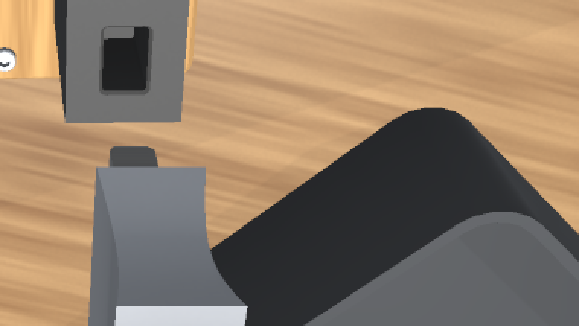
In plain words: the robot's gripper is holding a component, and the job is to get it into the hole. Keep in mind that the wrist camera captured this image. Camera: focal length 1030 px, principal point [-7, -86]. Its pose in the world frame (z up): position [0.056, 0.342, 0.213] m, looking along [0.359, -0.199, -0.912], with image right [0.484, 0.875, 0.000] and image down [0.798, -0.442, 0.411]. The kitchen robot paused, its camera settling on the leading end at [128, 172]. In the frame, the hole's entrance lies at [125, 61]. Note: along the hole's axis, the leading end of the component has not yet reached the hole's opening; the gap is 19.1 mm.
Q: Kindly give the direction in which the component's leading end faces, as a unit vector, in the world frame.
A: [0.00, 0.00, -1.00]
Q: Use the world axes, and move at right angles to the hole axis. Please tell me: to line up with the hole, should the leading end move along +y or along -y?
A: +y
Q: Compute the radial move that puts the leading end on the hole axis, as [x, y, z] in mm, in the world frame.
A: [-5.2, 4.5, 0.0]
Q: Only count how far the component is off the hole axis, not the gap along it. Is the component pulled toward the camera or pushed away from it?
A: pushed
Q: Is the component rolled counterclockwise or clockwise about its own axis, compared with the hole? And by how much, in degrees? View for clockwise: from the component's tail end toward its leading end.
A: Clockwise, 1°
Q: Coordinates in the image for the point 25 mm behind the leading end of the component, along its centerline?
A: [153, 302]
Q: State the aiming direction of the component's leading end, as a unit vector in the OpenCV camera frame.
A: [0.00, -0.41, 0.91]
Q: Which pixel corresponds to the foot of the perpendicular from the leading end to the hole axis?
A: [141, 133]
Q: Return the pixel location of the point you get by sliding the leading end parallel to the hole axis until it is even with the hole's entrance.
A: [114, 96]
